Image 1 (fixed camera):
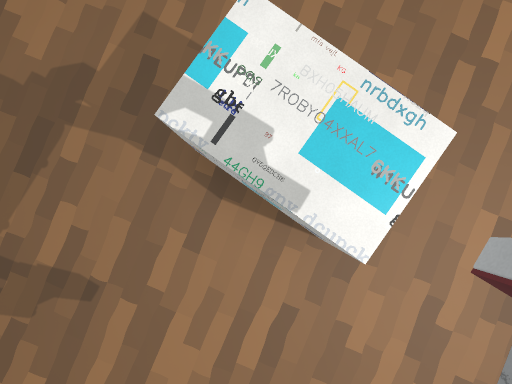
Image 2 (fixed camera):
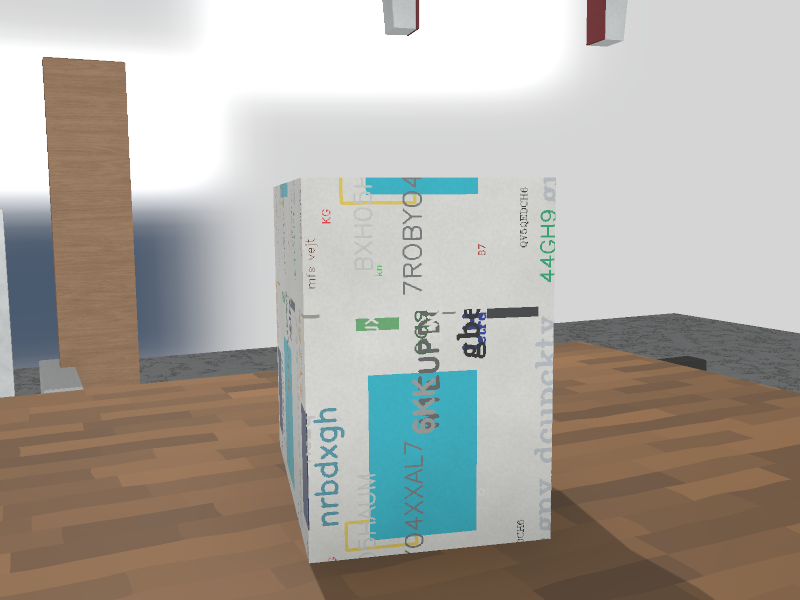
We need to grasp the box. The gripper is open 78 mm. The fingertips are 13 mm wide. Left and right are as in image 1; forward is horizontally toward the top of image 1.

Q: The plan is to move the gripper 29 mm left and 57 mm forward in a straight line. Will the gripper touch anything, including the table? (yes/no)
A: no
